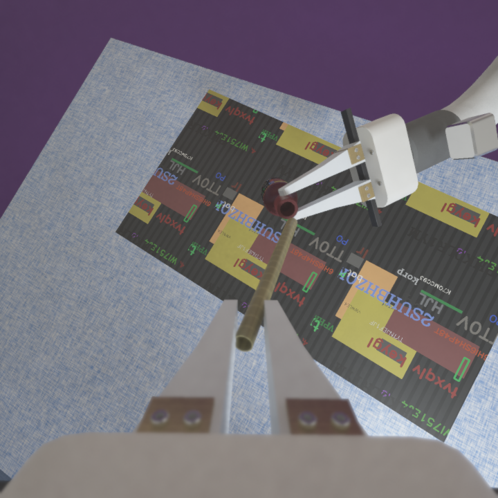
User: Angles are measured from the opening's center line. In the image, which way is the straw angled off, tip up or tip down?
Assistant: Tip up
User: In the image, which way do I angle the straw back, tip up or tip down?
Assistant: Tip down
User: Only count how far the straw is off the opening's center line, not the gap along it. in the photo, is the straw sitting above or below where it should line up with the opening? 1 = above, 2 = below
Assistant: 2
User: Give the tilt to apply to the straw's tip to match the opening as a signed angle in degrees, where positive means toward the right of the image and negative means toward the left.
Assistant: -16°
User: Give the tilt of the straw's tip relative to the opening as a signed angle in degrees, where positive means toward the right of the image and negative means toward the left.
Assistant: +16°
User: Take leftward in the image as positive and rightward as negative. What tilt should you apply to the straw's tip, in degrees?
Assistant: 16°
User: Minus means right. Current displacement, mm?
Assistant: -2.8 mm
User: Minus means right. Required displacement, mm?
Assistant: 2.8 mm
